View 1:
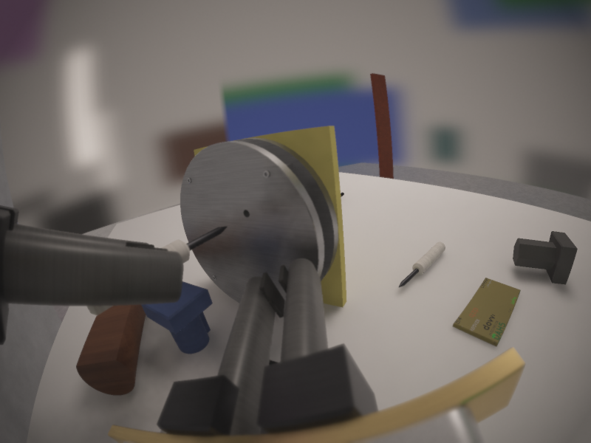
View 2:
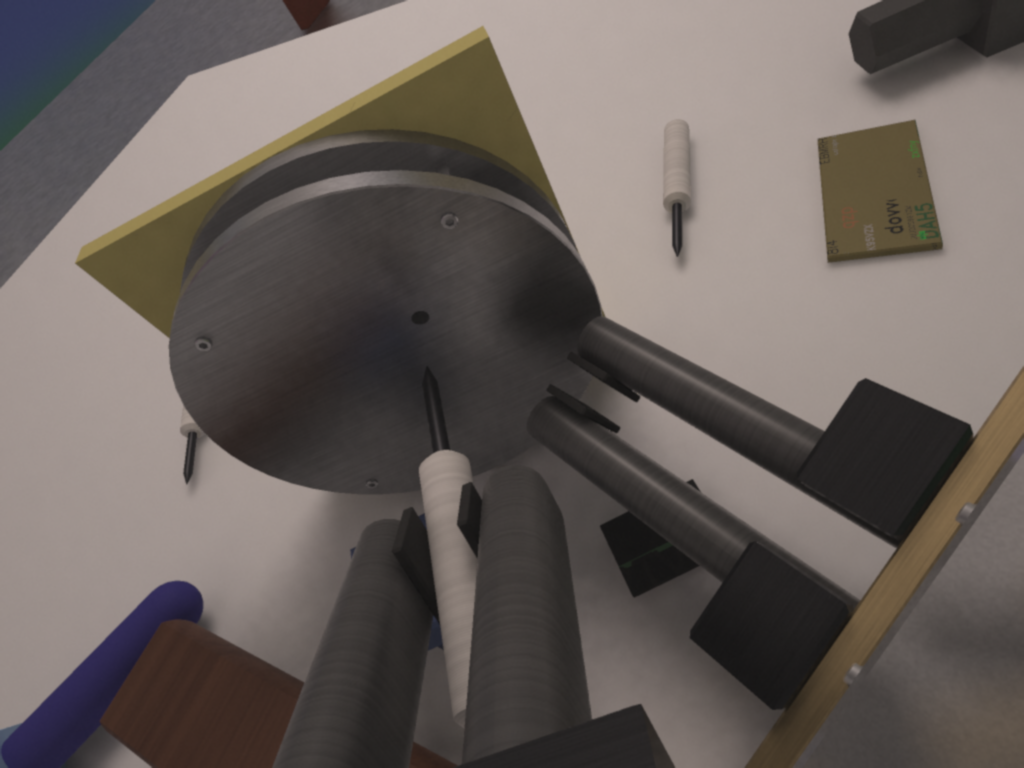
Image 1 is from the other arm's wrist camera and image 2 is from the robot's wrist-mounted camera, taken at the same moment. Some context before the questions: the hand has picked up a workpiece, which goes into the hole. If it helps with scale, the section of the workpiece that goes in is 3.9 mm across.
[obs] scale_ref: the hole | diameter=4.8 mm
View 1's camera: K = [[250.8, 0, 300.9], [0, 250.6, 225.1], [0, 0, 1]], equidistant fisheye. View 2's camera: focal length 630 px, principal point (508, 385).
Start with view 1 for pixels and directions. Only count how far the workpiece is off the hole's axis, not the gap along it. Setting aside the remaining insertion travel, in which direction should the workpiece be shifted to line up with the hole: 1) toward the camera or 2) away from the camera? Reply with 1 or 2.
1
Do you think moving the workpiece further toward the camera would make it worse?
No
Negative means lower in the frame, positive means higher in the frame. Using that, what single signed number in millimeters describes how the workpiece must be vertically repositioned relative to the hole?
+2 mm
